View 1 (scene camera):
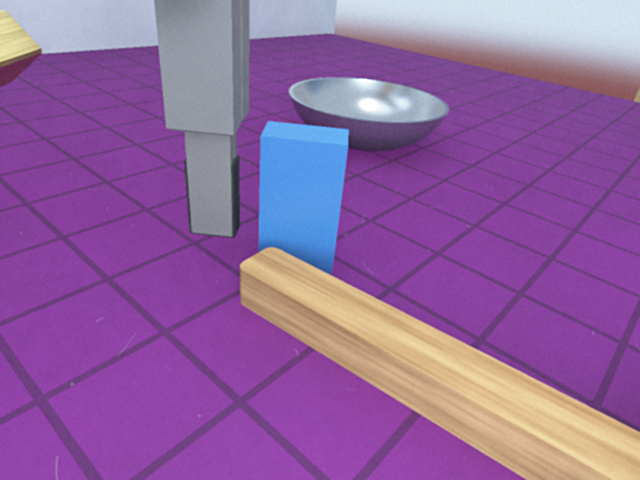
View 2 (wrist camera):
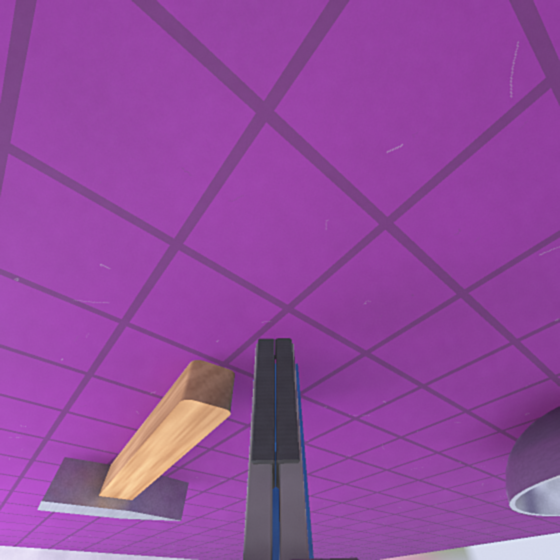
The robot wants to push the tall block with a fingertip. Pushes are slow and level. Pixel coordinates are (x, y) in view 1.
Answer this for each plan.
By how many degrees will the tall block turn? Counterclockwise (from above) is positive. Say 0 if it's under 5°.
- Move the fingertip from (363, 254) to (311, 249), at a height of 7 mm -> 0
